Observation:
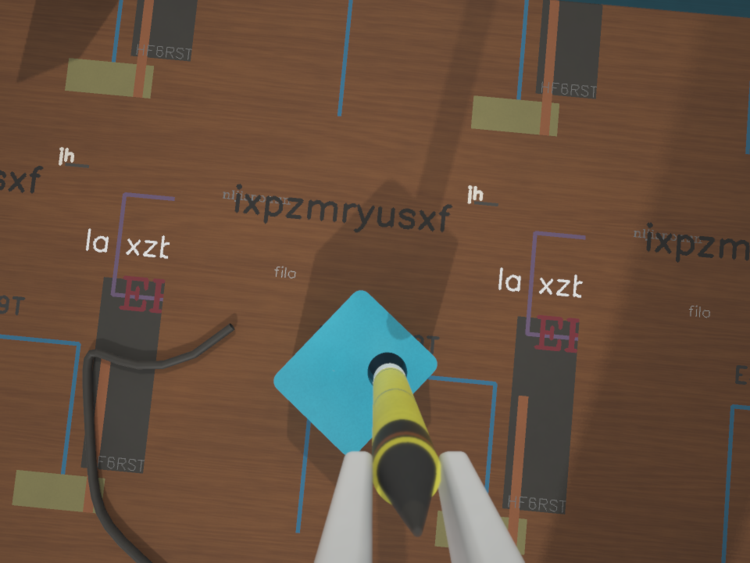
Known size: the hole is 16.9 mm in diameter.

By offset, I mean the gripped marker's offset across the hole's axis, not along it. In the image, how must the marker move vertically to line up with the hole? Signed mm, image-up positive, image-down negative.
+0.7 mm

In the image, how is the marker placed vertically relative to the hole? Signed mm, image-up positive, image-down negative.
-0.7 mm

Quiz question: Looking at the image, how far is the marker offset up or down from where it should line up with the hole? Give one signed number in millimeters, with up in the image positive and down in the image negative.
-0.7 mm
